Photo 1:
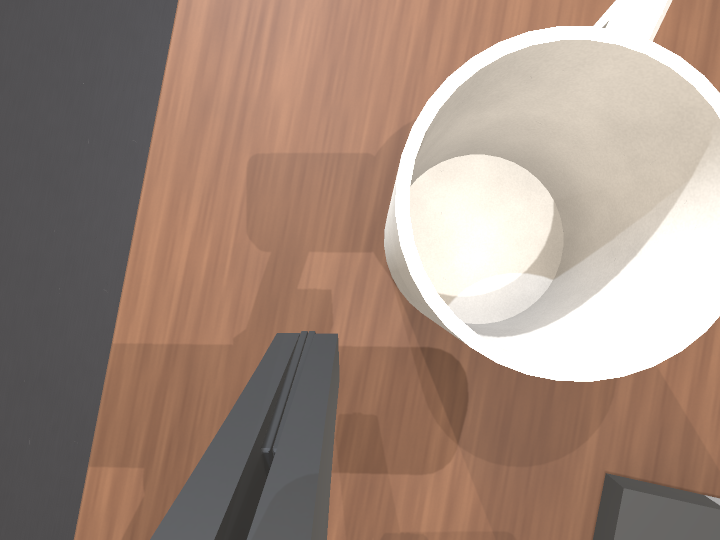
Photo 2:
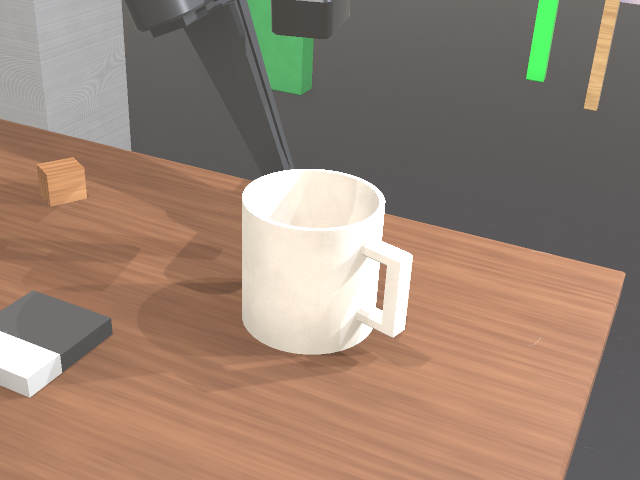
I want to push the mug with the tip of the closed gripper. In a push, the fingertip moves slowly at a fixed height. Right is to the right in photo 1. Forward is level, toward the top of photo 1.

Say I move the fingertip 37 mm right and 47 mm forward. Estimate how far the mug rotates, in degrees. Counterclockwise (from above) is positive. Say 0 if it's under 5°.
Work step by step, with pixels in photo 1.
The push goes from (310, 352) to (429, 199).
In photo 1, it goes mostly up.
The center of mass is at (507, 216). Projected to the push's height, it's at (541, 200).
The push's line passes left of the center of mass.
Pushing up, left of the center of mass, turns it clockwise.
Answer: -18

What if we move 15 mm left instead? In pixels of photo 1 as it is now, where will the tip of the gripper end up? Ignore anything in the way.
(260, 351)

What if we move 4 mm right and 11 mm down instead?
(327, 345)

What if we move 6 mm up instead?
(306, 356)

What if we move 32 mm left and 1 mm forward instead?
(208, 349)

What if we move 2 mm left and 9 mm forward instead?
(305, 321)

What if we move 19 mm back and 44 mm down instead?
(327, 375)

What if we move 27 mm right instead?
(396, 352)

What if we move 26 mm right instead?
(395, 351)
